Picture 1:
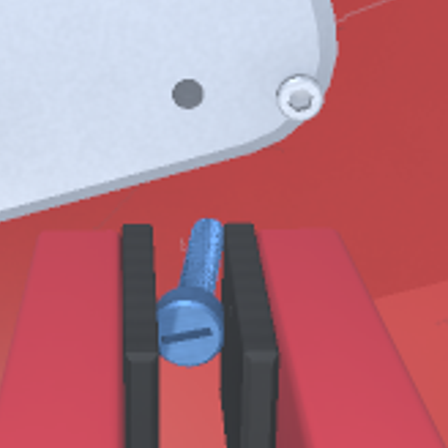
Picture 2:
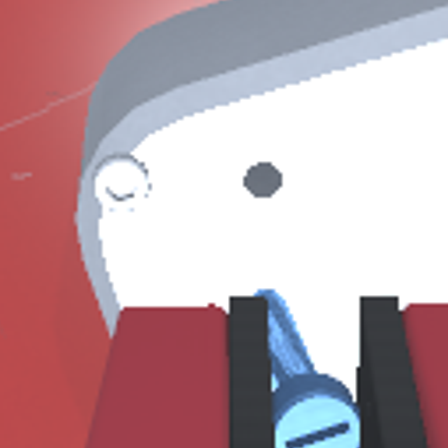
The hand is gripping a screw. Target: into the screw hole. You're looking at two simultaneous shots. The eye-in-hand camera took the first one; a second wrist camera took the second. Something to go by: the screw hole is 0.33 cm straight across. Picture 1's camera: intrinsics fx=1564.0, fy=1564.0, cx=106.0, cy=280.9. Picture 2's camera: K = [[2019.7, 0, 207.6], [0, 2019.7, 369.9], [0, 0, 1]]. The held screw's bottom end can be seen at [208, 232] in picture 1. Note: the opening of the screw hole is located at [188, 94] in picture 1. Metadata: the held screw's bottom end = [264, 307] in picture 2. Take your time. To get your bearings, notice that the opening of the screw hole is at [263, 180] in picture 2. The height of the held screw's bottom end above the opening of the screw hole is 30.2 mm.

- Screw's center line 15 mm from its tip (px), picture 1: [191, 311]
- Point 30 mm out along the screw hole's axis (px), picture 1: [193, 208]
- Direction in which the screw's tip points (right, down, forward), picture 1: [0.15, -0.44, 0.89]
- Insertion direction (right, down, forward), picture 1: [0.03, -0.44, 0.90]
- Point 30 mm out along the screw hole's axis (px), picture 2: [283, 334]
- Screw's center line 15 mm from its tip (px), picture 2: [305, 405]
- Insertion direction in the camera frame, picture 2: [-0.02, -0.43, 0.90]
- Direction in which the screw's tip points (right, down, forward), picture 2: [-0.14, -0.42, 0.90]
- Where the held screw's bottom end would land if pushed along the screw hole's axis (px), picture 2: [247, 155]
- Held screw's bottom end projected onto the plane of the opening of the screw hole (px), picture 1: [200, 114]
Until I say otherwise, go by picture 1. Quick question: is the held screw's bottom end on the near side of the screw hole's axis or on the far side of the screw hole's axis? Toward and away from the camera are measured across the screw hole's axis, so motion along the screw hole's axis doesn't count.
Far side
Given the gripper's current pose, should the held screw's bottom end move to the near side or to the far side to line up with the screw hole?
Near side
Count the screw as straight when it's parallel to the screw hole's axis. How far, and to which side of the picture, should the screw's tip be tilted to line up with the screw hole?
7° to the left
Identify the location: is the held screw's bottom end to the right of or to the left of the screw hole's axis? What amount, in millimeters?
Right, 1 mm
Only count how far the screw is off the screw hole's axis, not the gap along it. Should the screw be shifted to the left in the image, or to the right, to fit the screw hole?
It should be shifted to the left.
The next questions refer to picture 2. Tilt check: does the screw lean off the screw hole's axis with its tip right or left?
Left
